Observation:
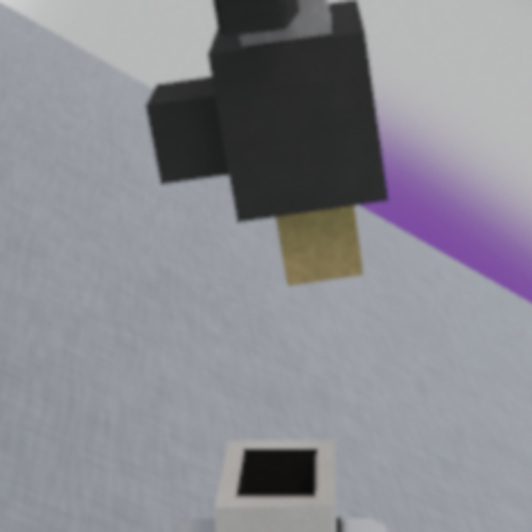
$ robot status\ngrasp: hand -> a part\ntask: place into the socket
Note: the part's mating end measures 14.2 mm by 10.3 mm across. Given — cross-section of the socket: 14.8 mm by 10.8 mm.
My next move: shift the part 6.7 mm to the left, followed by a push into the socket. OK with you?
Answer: Not yet. Tilt the part's back end 8° to the right and 7° away from the viewer, pivoting on its tip. Then make that move, and slide it straight in.
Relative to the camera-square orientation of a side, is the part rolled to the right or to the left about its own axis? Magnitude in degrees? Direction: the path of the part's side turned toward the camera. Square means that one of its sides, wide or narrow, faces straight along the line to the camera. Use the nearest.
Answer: Left, 3°
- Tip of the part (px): (324, 260)
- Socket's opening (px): (278, 471)
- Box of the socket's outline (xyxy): [235, 448, 317, 497]
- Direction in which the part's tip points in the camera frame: [0.14, 0.95, 0.26]
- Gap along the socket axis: 30.8 mm
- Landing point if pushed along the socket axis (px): (325, 470)
